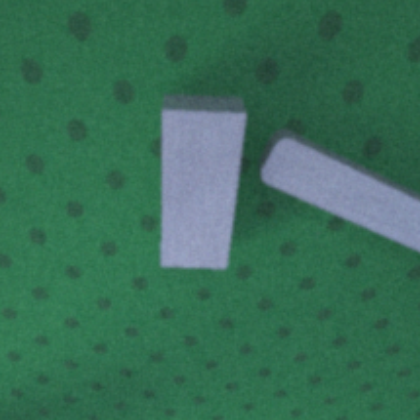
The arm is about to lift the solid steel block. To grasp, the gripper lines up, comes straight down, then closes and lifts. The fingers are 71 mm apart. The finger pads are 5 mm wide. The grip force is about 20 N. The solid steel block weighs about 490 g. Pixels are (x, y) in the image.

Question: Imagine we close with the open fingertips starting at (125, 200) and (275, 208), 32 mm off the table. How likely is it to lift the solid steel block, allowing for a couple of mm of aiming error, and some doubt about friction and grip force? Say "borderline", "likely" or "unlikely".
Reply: unlikely
